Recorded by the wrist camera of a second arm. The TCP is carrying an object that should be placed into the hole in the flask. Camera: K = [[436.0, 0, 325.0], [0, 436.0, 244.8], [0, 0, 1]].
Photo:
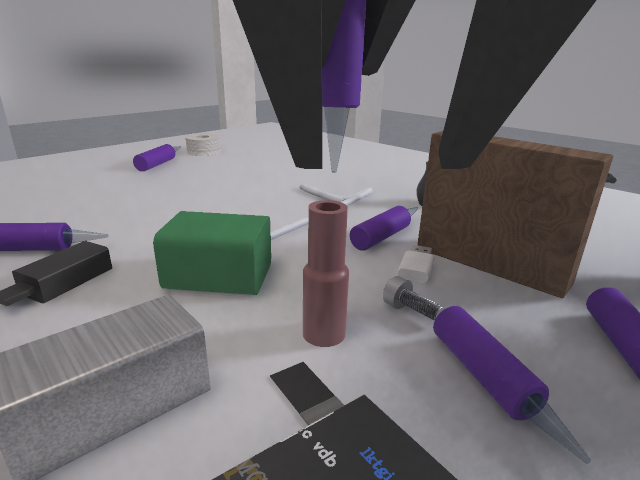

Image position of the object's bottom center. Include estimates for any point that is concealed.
(333, 172)
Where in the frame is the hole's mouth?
(328, 206)
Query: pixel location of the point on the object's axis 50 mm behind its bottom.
(340, 30)
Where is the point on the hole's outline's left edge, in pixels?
(315, 206)
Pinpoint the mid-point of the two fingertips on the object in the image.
(335, 68)
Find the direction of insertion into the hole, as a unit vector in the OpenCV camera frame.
[-0.03, 0.90, 0.43]
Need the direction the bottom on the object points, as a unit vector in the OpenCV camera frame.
[-0.04, 0.95, 0.32]
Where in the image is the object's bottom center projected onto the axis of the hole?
(329, 173)
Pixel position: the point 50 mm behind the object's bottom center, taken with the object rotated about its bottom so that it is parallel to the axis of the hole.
(339, 29)
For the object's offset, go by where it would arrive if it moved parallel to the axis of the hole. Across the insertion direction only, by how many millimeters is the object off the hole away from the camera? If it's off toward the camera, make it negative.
+2.3 mm
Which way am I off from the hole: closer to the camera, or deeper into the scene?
Deeper into the scene.
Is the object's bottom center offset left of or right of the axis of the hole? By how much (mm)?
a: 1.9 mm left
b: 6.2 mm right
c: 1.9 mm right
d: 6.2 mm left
c
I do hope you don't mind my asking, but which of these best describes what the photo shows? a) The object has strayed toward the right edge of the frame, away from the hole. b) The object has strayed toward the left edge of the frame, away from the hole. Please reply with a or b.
a
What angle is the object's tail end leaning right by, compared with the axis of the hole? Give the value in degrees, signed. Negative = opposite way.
+0.6
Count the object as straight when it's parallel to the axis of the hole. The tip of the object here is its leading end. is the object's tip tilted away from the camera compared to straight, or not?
no
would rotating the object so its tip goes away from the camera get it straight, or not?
yes
